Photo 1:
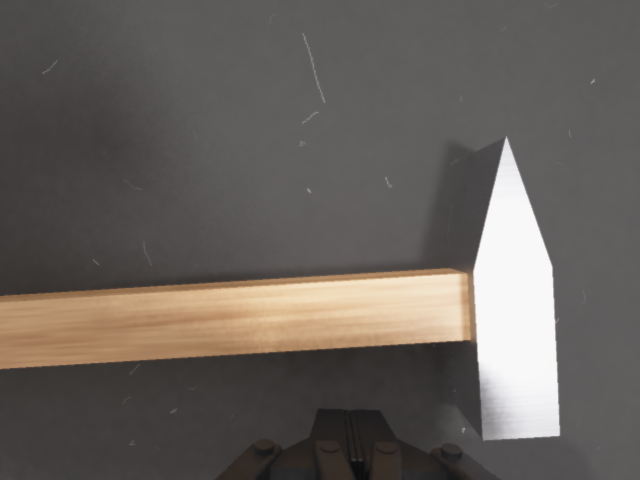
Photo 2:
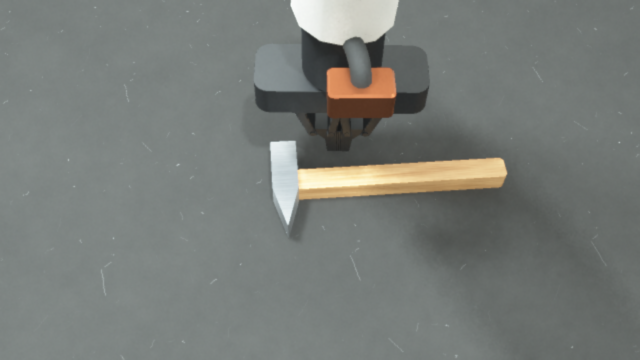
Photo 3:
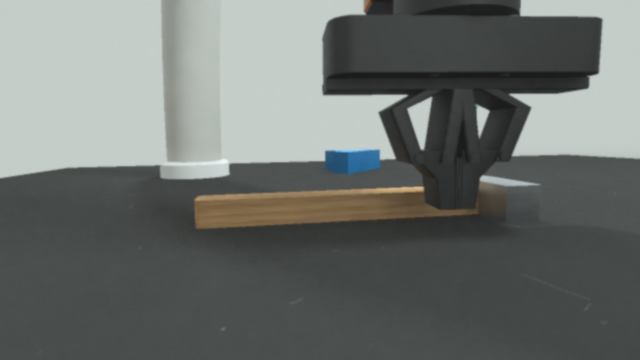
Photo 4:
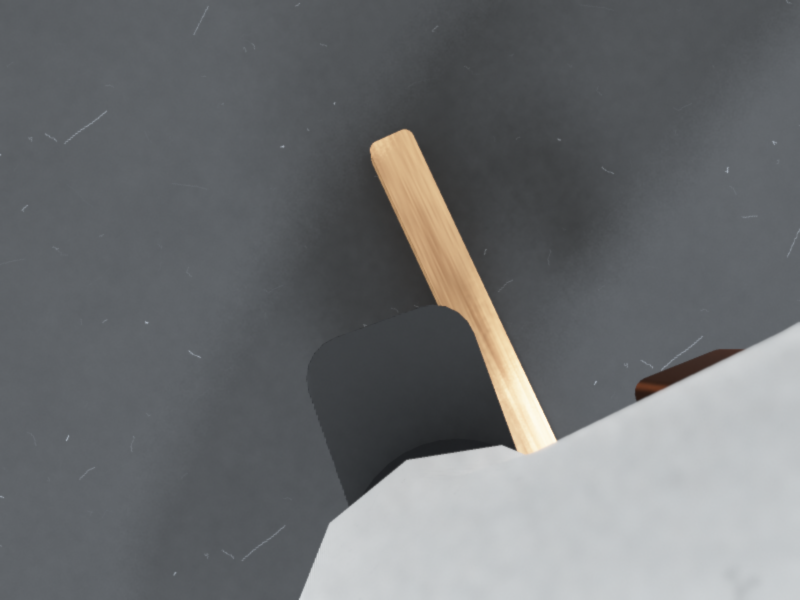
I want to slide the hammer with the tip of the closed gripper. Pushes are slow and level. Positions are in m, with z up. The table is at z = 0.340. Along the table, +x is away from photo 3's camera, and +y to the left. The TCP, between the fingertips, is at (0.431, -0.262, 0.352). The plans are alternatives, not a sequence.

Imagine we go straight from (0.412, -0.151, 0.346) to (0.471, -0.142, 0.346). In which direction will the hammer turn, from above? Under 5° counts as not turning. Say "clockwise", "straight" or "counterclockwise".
clockwise

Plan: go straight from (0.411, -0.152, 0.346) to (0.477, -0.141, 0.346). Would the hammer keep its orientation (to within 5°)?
No.

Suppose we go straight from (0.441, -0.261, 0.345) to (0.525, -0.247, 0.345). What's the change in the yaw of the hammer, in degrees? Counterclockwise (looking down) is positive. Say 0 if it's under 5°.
-69

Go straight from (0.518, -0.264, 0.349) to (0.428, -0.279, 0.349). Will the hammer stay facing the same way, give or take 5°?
No.

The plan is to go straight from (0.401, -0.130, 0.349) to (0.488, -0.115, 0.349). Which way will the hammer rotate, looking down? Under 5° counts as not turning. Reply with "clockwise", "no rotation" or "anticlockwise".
clockwise

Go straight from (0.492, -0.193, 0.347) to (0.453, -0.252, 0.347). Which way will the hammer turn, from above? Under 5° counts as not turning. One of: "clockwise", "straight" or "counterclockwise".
counterclockwise

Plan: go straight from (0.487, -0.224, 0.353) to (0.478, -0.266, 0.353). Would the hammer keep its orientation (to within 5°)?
No

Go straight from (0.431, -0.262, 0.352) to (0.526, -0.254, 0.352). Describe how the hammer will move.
It slides, and turns clockwise by about 70° (seen from above).

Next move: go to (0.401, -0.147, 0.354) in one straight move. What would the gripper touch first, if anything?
Nothing
